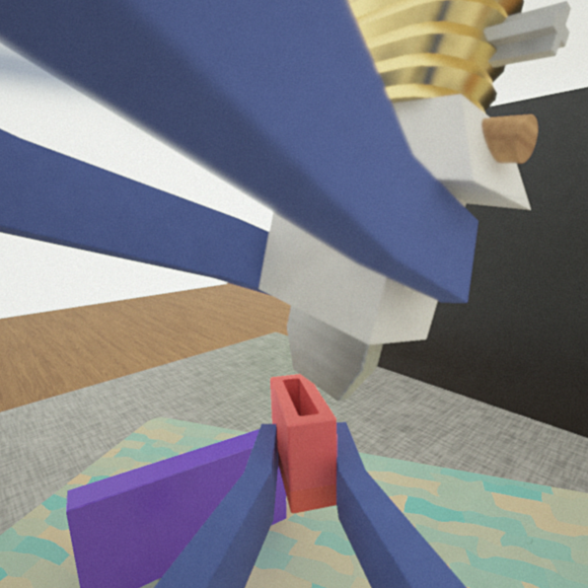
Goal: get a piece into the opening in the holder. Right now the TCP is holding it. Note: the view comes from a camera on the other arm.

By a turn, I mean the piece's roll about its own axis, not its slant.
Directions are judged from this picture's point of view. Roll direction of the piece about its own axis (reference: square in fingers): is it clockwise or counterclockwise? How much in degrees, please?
2 degrees counterclockwise
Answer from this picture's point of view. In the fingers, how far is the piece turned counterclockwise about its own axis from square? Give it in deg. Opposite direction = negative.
+2
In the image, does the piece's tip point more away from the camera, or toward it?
Away
